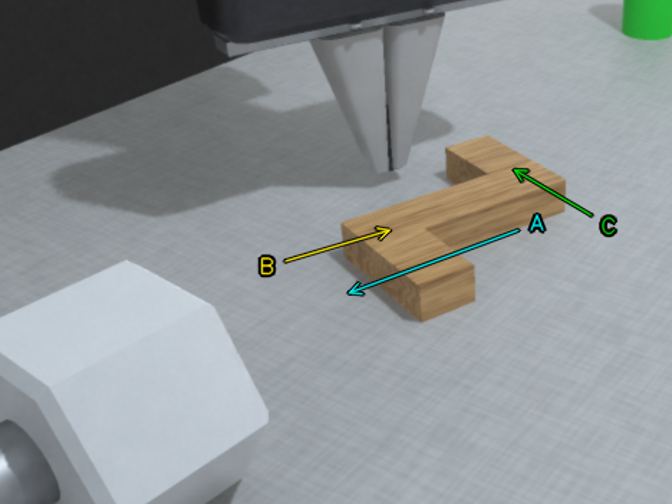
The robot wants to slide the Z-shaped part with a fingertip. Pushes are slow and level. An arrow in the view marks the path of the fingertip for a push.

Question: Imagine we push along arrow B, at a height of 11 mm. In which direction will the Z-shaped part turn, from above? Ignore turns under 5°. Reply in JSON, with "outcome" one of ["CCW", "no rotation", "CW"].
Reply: {"outcome": "no rotation"}
